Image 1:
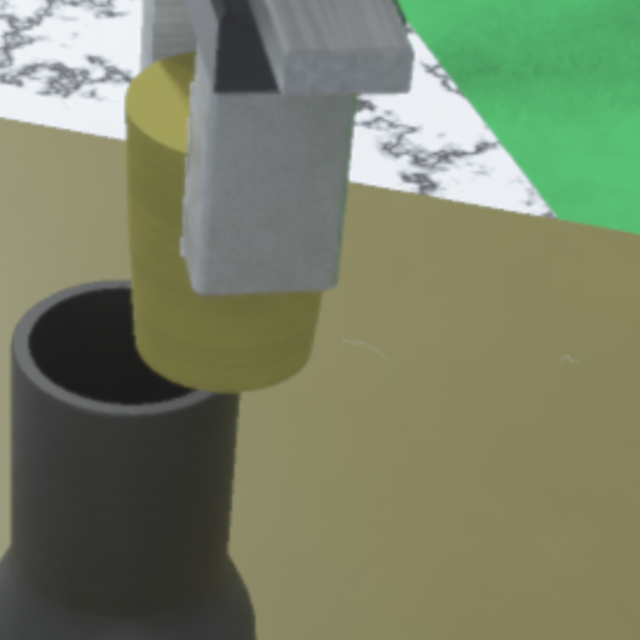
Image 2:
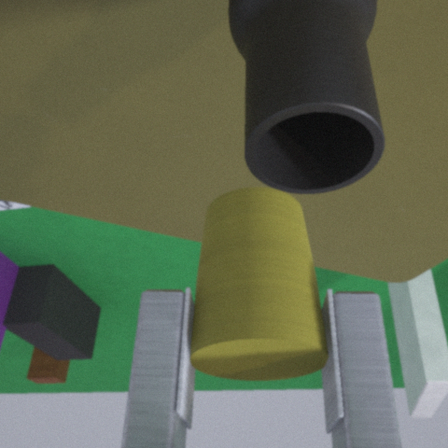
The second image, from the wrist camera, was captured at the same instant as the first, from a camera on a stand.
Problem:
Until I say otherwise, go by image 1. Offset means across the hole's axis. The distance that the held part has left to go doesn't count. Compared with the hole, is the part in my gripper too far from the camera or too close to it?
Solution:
It's too close to the camera.

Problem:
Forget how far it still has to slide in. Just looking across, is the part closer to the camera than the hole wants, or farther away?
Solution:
closer

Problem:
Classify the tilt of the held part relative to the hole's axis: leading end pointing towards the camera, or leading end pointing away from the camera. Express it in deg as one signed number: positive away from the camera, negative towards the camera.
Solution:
-1.6
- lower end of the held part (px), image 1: (224, 341)
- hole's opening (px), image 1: (127, 344)
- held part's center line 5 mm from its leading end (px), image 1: (225, 312)
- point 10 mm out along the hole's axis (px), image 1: (129, 290)
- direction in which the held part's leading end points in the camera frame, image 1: [-0.07, 0.77, 0.63]
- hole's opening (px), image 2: (313, 154)
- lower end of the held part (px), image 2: (253, 216)
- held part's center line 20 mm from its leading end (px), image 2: (256, 284)
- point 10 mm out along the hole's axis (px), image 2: (315, 186)
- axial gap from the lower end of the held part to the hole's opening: 0.011 m
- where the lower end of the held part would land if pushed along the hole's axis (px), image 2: (253, 183)
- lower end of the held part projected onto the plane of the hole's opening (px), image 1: (220, 401)
